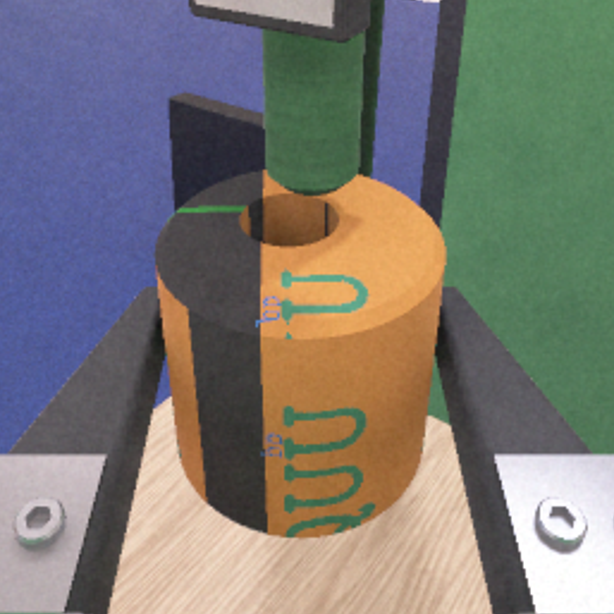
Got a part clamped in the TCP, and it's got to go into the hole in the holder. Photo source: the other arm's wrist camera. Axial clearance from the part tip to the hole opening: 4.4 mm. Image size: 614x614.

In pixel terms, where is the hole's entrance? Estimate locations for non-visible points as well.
(289, 218)
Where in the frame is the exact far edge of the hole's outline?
(290, 193)
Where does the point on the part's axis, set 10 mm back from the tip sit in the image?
(312, 114)
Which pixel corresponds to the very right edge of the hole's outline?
(338, 218)
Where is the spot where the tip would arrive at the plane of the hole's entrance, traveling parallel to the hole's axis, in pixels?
(312, 207)
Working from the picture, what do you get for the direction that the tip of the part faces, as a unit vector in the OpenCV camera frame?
[0.00, 0.88, 0.47]
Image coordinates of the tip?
(312, 179)
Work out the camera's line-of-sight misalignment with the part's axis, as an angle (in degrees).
61
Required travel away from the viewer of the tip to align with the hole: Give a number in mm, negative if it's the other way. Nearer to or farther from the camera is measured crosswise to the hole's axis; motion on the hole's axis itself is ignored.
-3.0
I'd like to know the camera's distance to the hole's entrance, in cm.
9.8 cm
